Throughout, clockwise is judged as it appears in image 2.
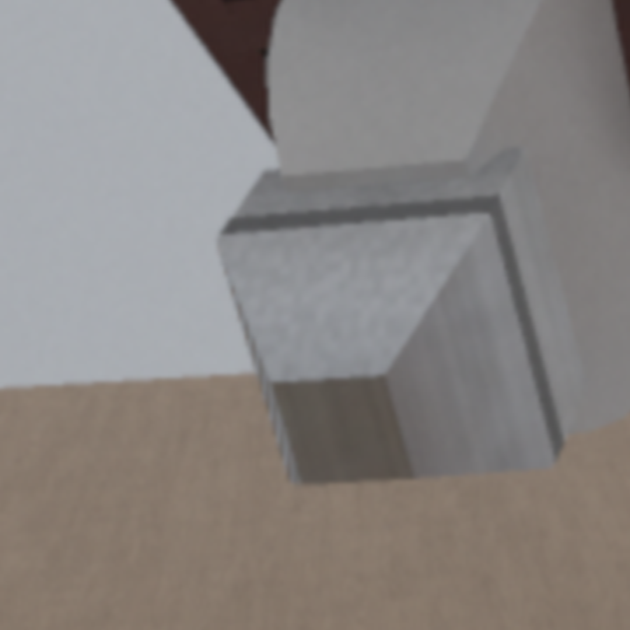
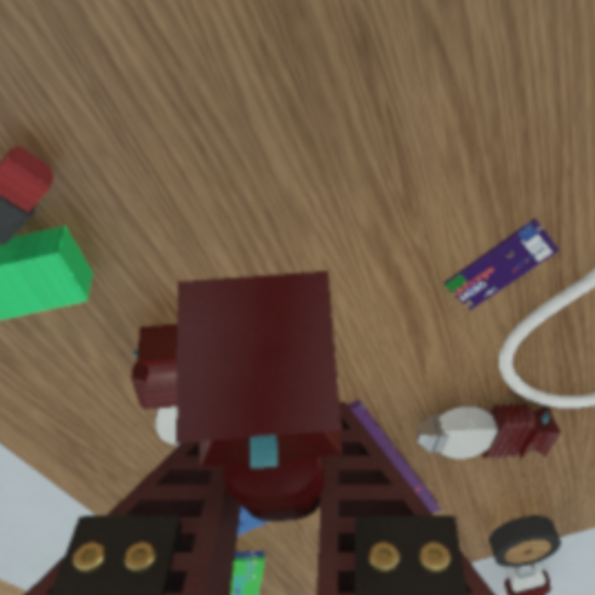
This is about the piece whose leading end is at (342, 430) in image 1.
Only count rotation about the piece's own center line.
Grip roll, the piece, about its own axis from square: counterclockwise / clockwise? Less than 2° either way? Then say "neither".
Counterclockwise
